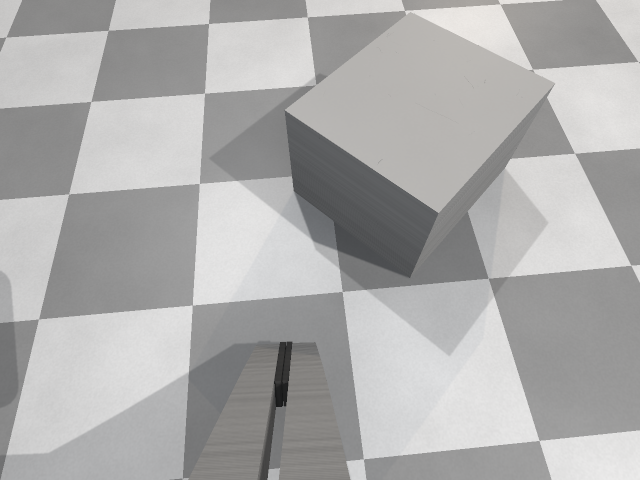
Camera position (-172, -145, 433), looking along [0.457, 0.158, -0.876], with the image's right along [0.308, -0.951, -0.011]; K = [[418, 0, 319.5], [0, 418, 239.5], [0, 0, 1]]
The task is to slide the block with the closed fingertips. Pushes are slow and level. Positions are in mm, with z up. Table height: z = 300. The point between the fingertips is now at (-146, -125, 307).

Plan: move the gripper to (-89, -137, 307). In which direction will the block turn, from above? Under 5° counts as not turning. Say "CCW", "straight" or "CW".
straight
